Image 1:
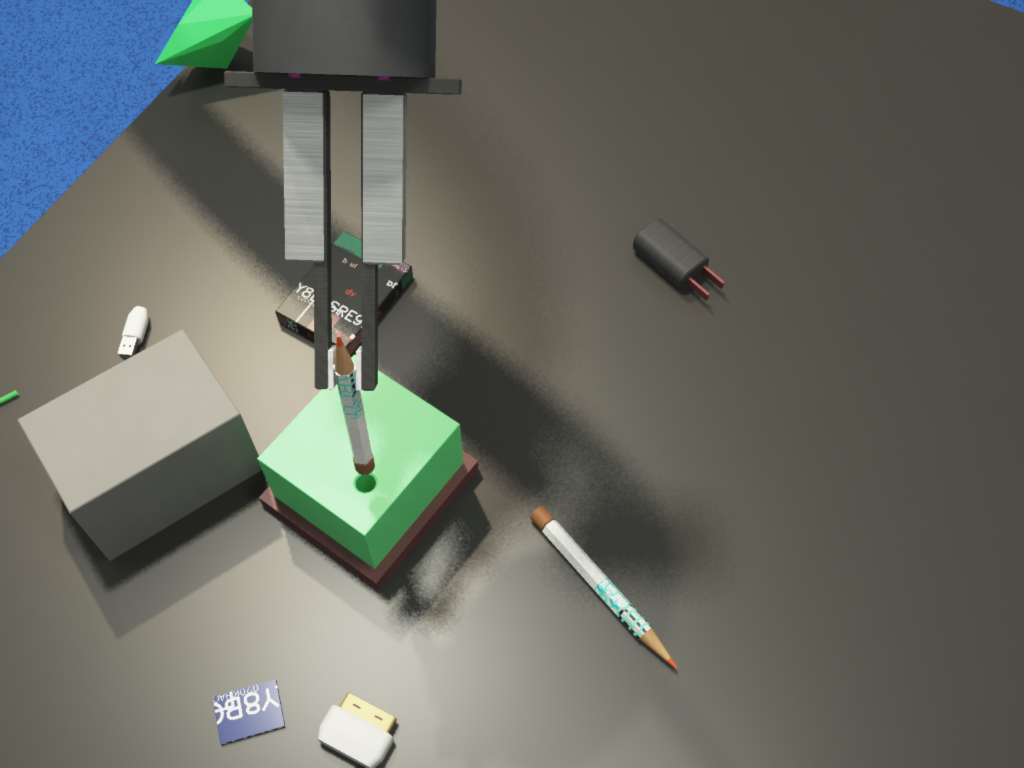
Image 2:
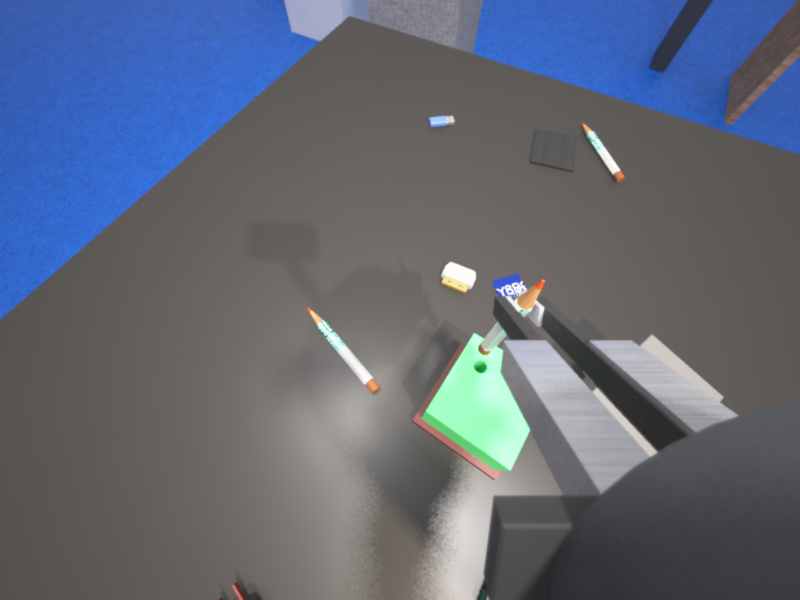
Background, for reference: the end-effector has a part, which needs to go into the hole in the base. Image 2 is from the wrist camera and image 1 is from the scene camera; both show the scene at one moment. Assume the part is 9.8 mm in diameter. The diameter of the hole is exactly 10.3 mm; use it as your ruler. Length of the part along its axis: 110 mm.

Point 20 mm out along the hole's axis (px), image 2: (486, 359)
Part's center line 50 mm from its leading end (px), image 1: (354, 413)

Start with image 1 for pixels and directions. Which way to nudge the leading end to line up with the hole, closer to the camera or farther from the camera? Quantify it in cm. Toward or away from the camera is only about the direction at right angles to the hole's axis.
Farther, 0.59 cm

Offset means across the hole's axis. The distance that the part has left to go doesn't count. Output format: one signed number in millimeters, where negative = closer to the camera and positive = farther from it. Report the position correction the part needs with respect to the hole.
5.9
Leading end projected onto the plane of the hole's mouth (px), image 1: (371, 492)
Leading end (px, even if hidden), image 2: (484, 349)
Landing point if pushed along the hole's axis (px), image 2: (475, 360)

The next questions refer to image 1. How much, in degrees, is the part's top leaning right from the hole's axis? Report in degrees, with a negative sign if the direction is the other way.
2

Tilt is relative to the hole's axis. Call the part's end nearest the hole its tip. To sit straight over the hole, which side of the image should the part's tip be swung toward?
Right
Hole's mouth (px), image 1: (365, 482)
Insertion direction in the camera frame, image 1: [0.01, 0.49, 0.87]
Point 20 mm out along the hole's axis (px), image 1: (360, 465)
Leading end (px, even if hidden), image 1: (365, 467)
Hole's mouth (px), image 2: (480, 366)

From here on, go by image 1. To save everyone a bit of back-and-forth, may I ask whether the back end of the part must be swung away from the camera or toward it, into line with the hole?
Toward

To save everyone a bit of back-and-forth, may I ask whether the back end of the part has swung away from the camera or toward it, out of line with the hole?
Away
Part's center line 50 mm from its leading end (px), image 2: (503, 326)
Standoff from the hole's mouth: 2.86 cm
